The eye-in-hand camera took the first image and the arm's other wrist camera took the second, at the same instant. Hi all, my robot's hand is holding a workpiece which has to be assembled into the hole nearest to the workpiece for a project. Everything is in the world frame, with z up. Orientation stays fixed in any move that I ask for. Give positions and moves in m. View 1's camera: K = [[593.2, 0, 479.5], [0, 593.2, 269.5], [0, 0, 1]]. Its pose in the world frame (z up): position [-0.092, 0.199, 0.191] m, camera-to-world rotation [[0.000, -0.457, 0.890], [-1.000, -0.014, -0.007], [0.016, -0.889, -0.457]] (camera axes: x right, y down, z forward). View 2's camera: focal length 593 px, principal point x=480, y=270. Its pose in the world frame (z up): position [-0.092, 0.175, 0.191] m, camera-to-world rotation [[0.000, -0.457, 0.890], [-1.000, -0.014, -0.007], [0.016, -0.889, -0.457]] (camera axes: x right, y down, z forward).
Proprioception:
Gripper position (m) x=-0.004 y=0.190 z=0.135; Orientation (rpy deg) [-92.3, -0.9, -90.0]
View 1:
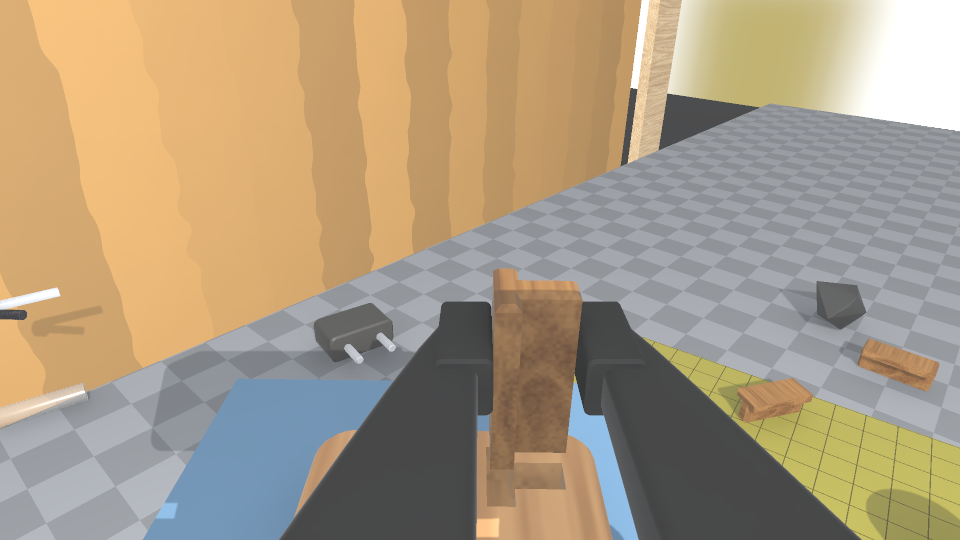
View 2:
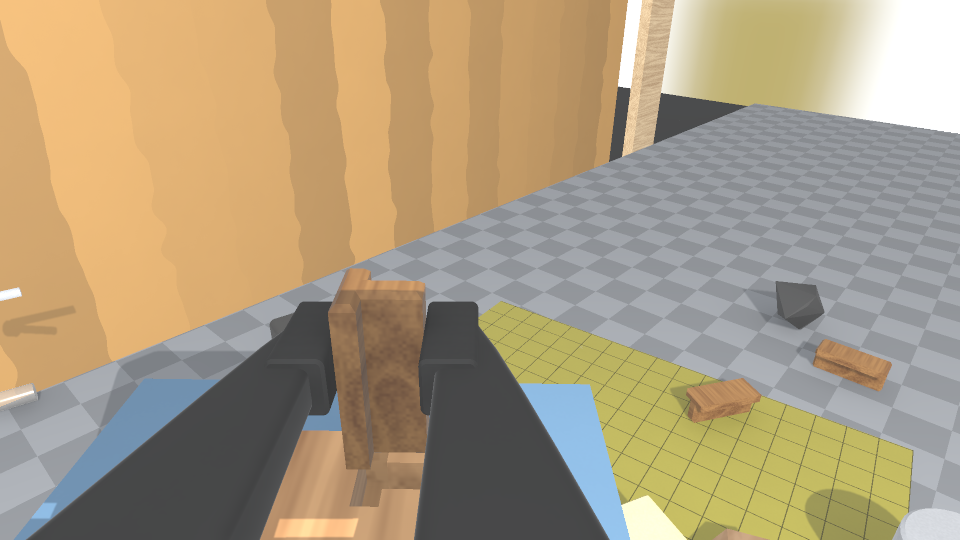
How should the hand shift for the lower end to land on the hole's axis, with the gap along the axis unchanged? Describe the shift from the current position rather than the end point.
x=0.001 y=0.000 z=0.000
